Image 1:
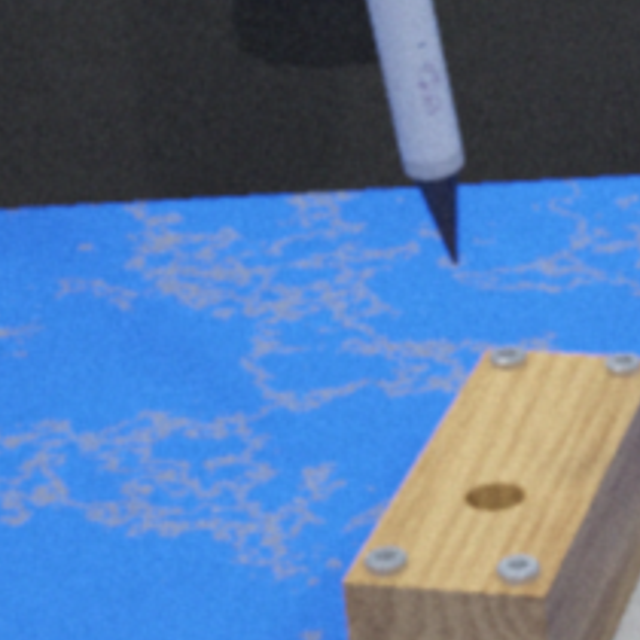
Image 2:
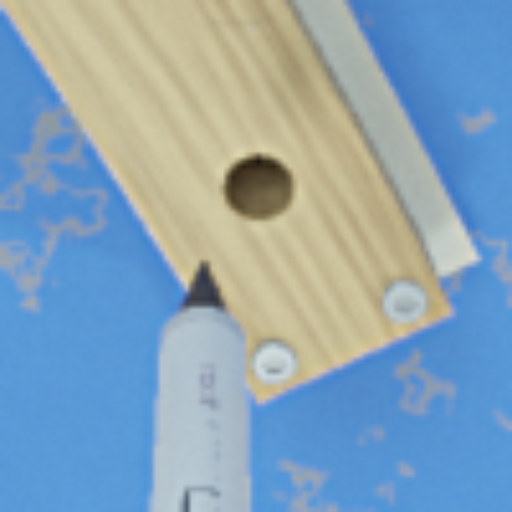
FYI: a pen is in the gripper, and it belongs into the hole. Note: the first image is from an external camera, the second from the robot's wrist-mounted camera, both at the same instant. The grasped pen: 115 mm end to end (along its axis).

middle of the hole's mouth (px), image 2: [259, 188]
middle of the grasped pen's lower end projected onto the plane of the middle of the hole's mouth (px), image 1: [472, 477]
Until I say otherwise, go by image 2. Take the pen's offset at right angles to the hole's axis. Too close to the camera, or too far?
Too close.
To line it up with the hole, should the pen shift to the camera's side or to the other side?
the other side
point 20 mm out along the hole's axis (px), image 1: [487, 386]
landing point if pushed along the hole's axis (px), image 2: [204, 172]
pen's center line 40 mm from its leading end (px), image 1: [407, 37]
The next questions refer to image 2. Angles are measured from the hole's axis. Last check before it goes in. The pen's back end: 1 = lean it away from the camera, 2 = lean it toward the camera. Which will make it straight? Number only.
2
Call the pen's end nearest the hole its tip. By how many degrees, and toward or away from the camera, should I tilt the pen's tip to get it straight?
9 degrees, away from the camera.
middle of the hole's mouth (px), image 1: [495, 495]
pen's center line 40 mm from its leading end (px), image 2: [201, 461]
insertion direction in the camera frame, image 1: [-0.01, 0.89, 0.45]
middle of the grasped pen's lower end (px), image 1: [455, 264]
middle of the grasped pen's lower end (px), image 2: [204, 263]
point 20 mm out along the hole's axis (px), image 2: [263, 232]
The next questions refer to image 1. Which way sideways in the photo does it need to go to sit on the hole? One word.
right
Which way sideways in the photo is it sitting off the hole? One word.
left
